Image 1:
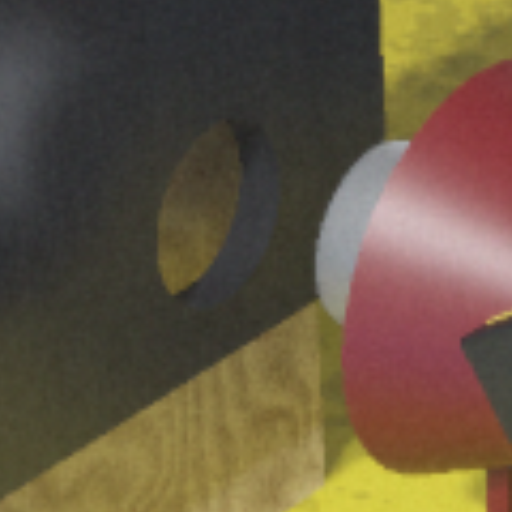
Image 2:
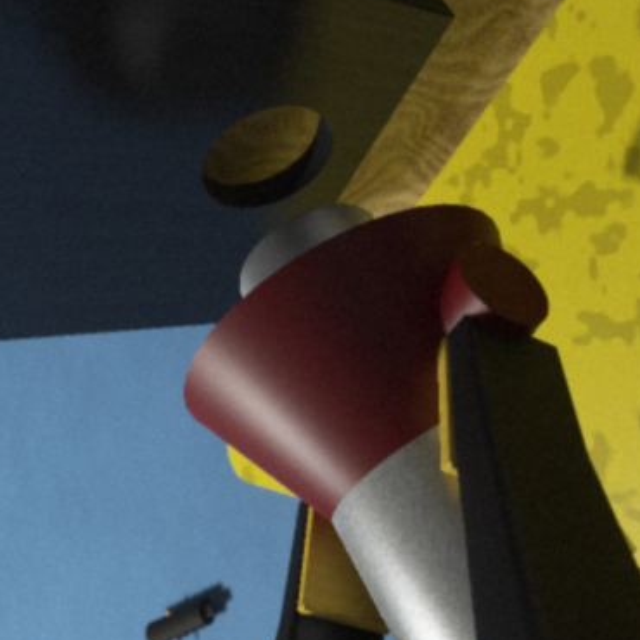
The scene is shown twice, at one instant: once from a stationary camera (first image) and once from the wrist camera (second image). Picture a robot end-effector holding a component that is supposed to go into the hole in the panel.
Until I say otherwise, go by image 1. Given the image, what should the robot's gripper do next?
Swing the component's rear end 3 degrees toward the top of the picture and 3 degrees nearer to the camera, pivoting on its tip. Shift the component 3 mm toward the bottom of the picture and 1 mm further from the camera. Then guide it straight in.
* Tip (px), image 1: [372, 231]
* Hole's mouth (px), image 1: [219, 213]
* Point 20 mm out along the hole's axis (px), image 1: [350, 254]
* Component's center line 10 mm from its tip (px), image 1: [440, 256]
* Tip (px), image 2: [308, 254]
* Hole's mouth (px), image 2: [269, 159]
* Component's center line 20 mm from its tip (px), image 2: [370, 356]
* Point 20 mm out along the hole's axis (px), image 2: [315, 246]
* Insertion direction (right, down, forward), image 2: [-0.46, -0.76, 0.46]
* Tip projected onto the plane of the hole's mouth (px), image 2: [255, 154]
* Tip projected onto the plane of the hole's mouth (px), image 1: [223, 186]
